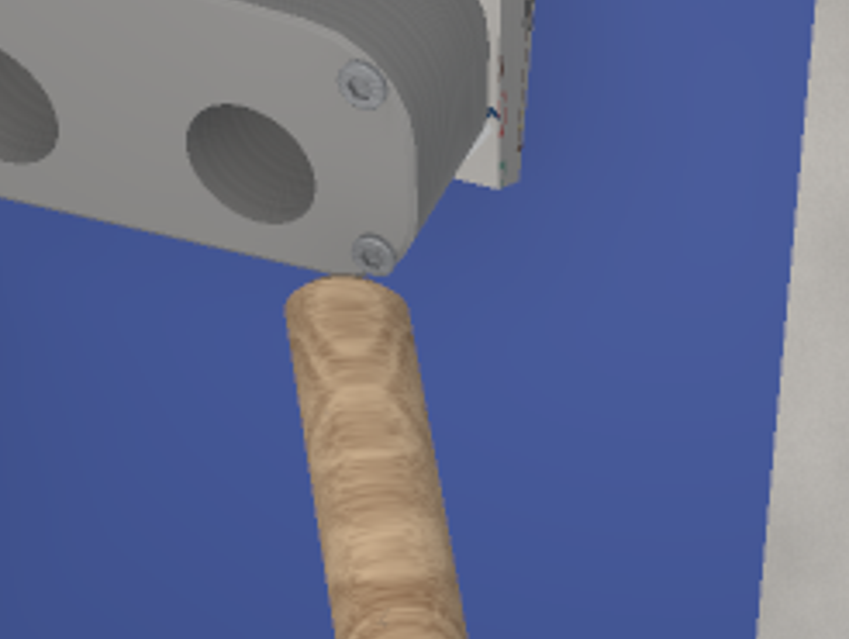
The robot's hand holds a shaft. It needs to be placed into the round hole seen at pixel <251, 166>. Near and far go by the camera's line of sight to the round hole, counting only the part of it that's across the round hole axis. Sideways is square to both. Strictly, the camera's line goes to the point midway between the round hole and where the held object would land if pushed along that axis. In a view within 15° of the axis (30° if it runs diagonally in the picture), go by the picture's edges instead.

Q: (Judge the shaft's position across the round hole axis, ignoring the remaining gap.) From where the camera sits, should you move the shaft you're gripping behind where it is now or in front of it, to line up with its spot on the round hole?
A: In front
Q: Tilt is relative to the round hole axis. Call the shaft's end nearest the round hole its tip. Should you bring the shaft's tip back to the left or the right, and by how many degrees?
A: The right, 32°
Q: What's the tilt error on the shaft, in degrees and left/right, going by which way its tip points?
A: 32° left
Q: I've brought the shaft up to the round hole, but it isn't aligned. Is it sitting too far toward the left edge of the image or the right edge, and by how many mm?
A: The right edge, 17 mm
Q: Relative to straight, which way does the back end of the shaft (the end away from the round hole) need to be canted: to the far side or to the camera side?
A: Camera side
